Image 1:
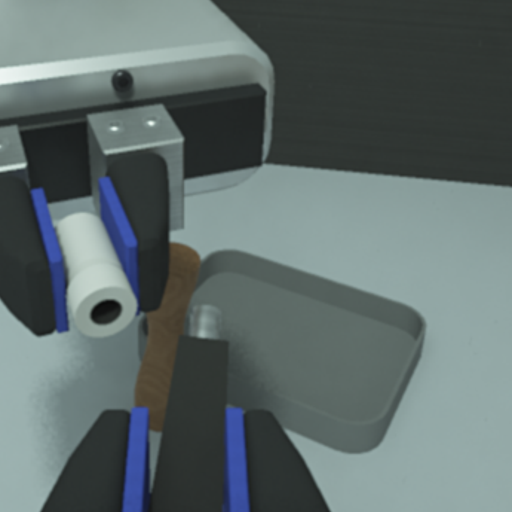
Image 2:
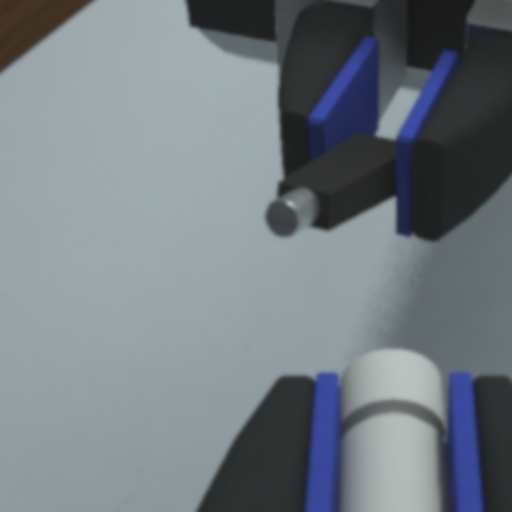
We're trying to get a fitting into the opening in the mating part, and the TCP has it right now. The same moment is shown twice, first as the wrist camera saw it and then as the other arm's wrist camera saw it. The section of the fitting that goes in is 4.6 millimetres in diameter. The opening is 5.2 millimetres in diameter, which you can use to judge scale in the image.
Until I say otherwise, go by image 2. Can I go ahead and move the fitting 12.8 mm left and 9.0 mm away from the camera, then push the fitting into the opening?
Not yet. That move goes the wrong way. Tilt the fitting's rear end 26° left and 24° toward the camera, pivoting on its tip. Move the fitting 12.8 mm right and 9.0 mm away from the camera. Then slide it straight in.
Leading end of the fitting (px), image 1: (206, 311)
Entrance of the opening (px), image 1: (106, 312)
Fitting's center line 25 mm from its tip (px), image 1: (187, 490)
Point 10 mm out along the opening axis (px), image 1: (121, 354)
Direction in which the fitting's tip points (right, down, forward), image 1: [0.11, -0.78, 0.61]
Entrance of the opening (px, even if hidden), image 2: (390, 383)
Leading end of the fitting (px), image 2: (281, 218)
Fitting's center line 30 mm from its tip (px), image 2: (386, 159)
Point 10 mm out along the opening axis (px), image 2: (388, 311)
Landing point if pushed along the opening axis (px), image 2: (270, 322)
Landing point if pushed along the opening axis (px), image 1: (174, 251)
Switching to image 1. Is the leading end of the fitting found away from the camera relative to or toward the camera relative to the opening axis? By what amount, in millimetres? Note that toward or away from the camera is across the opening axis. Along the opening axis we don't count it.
Toward, 5.7 mm
